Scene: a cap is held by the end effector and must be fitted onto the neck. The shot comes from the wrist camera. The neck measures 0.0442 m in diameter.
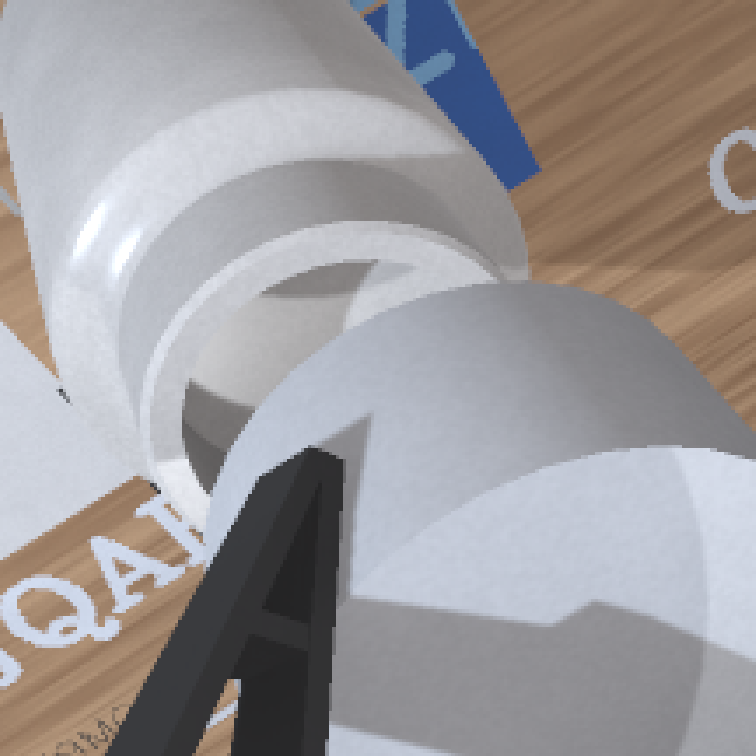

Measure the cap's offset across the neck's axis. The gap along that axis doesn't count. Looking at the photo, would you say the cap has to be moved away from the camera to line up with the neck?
Yes
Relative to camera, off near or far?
Near
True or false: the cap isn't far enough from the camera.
True
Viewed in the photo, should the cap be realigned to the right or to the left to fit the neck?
Left
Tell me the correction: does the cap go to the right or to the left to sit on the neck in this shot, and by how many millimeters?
To the left, 6 millimeters
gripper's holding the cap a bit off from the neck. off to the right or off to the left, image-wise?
to the right
